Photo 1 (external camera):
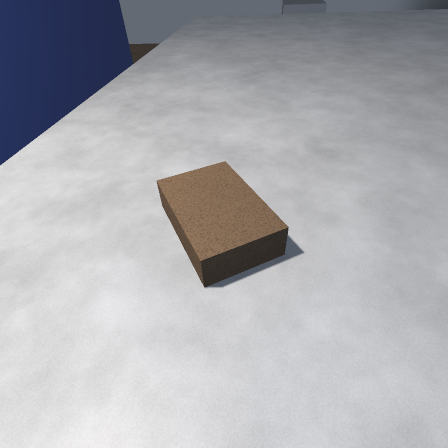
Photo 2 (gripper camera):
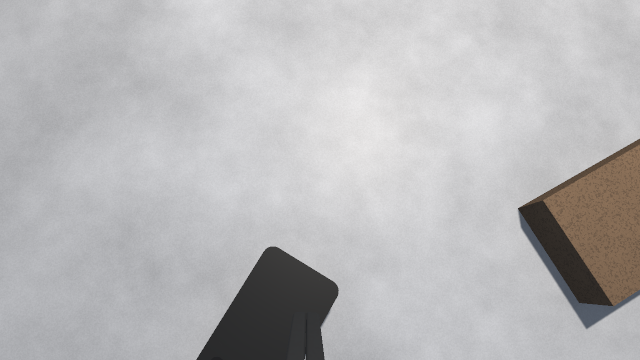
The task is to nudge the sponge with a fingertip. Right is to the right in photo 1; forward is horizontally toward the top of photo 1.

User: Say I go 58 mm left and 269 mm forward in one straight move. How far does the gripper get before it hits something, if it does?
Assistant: All the way
